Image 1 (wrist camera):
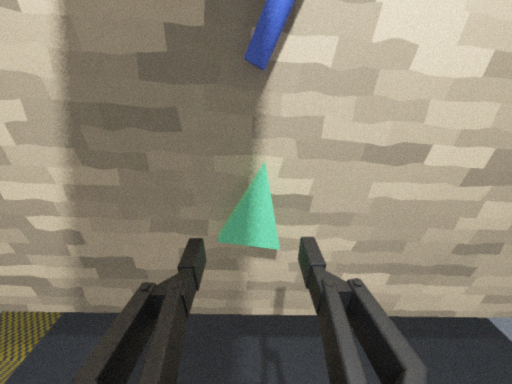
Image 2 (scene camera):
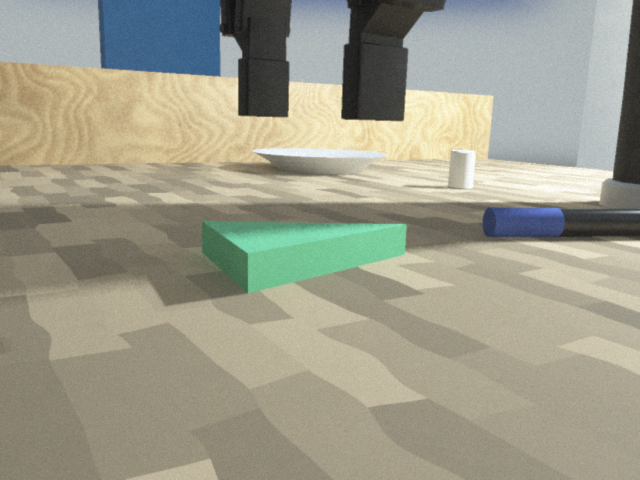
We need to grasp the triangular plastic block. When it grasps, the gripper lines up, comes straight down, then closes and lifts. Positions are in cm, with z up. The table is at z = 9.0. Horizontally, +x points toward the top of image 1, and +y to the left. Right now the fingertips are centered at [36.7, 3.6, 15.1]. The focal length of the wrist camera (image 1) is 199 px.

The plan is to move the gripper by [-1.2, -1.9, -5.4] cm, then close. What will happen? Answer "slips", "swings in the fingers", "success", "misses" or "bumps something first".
bumps something first

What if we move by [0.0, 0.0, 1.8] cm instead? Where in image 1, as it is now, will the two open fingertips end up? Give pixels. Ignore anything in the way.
[199, 269] and [304, 267]

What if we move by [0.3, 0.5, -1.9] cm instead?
[204, 230] and [288, 229]
